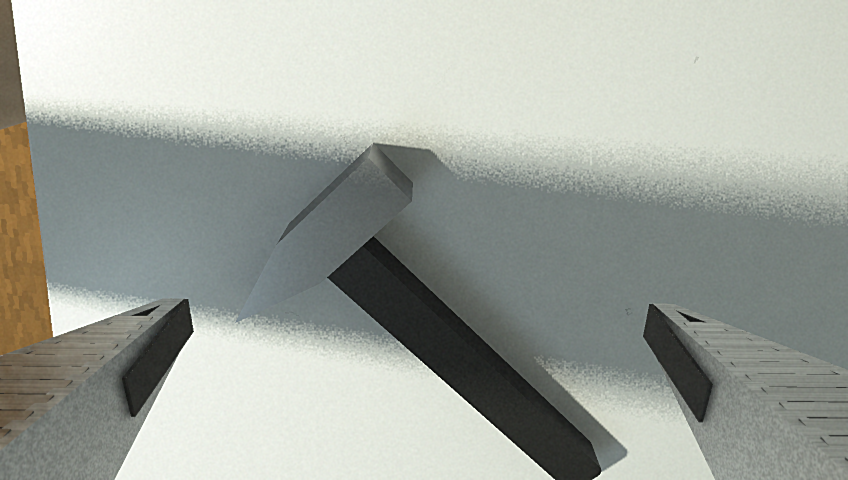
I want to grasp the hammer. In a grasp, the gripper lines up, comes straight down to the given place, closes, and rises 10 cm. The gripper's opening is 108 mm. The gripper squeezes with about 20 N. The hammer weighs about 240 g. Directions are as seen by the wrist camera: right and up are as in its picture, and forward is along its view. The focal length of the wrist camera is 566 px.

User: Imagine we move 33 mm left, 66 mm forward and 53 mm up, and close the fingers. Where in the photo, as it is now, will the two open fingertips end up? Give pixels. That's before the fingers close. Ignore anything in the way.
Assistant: (174, 140) and (479, 144)

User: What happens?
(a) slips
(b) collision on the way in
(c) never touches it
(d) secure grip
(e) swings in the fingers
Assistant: a

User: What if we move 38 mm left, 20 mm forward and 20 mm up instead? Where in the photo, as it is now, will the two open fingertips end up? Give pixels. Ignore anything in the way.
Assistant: (83, 233) and (478, 237)

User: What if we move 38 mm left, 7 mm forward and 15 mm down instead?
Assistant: (50, 371) and (483, 376)

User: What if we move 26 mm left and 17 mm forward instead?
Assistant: (121, 306) and (524, 311)

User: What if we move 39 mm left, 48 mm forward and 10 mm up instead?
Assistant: (131, 264) and (466, 268)
